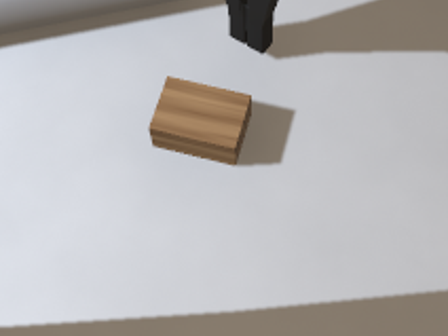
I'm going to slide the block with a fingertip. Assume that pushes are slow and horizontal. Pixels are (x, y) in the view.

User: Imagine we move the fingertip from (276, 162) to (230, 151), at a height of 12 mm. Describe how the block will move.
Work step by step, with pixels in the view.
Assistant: In the view, it goes mostly left.
The center of mass is at (201, 121).
The push's line passes below the center of mass.
Pushing left, below the center of mass, turns it clockwise.
Answer: It slides, and turns clockwise by about 20° (seen from above).
